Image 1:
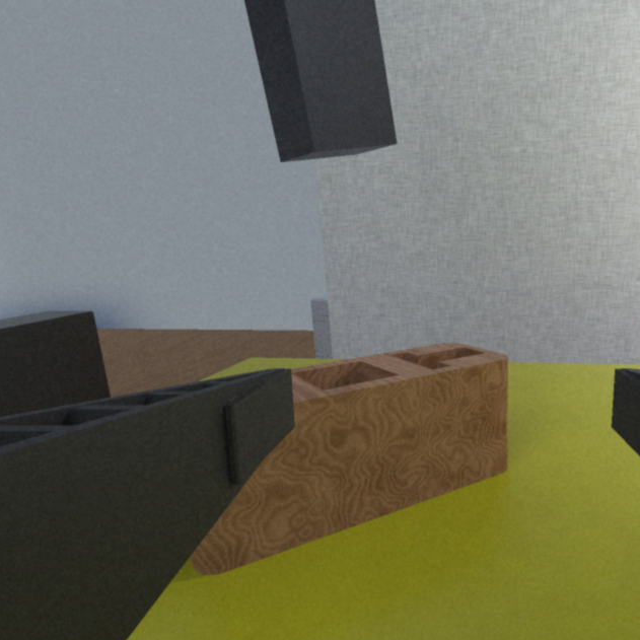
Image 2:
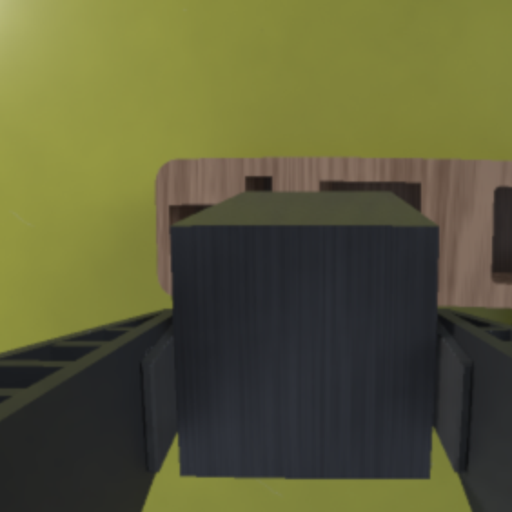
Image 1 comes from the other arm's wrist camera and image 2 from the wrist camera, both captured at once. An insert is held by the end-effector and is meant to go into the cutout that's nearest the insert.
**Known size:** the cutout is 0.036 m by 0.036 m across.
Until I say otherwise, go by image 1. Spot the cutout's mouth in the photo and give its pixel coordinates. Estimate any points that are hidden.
[344, 374]
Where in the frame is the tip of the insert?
[337, 153]
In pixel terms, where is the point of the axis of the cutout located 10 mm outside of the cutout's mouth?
[342, 352]
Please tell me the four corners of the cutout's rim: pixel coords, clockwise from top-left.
[290, 373], [361, 361], [399, 375], [323, 390]
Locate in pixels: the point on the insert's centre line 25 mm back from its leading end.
[324, 85]
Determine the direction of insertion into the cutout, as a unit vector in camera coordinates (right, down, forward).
[0.02, 0.96, 0.28]
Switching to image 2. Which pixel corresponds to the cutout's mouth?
[369, 231]
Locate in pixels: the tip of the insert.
[317, 264]
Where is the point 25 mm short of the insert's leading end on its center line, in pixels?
[314, 279]
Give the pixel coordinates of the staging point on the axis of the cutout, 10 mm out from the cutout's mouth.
[367, 234]
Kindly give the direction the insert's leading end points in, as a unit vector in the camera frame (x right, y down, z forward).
[0.03, -0.23, 0.97]
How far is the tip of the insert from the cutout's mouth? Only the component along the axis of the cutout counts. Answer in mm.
92.5 mm
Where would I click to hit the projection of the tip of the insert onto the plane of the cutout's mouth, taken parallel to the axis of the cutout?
[355, 231]
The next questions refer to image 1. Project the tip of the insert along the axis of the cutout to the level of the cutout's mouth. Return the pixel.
[354, 372]
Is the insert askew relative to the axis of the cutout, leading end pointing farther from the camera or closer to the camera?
farther
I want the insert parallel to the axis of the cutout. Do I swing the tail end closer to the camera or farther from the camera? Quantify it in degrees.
3 deg farther
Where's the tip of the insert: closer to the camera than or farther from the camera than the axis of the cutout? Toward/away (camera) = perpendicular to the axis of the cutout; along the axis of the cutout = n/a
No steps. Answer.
farther
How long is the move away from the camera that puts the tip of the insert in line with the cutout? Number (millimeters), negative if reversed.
-2.2
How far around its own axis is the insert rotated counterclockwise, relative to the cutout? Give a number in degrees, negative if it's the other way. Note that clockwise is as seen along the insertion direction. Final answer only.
0
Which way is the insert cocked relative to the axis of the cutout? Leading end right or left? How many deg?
7 deg right
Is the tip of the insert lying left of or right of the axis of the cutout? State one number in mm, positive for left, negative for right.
-4.6
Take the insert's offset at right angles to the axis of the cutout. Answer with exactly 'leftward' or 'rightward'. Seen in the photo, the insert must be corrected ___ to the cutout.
leftward
